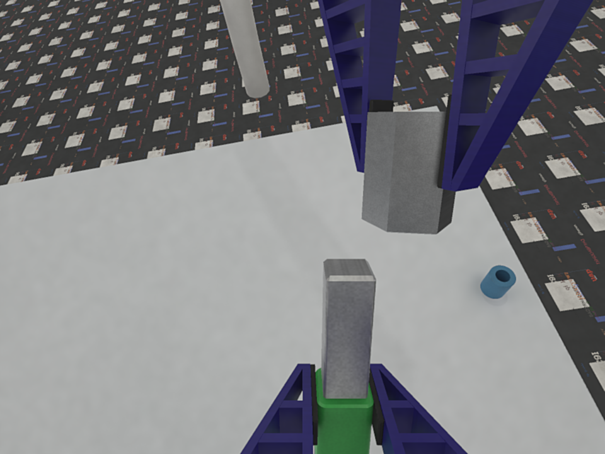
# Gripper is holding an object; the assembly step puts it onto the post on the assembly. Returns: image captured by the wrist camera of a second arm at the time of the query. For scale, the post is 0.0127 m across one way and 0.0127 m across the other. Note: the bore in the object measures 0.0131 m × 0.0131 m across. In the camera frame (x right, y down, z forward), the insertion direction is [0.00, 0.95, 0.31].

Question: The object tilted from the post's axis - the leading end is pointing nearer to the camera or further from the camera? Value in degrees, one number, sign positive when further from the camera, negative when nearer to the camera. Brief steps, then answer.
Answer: If it were straight, the object would be seen about 74° from end-on
It's seen about 74° from end-on
Its rear end leans 74 - 74 = 0°
=> 0
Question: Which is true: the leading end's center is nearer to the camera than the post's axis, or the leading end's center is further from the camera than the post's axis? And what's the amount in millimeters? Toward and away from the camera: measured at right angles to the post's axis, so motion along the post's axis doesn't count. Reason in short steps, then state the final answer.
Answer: Leading end at [405, 221], post at [348, 266]
Gap along the axis ≈ 7.4 mm
Pushed straight on, it lands at [403, 244]
Its miss has a component of 27.0 px further from the camera
Scale that way ≈ 1.3 px/mm
Offset = 27.0 / 1.3 = 20.8 mm
=> Further, 20.8 mm
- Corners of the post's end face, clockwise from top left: [326, 258], [365, 258], [372, 275], [329, 275]
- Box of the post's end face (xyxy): [326, 258, 372, 275]
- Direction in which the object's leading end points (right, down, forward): [0.00, 0.95, 0.31]
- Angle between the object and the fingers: 0°
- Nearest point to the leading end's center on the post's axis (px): [349, 240]
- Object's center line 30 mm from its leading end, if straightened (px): [415, 118]
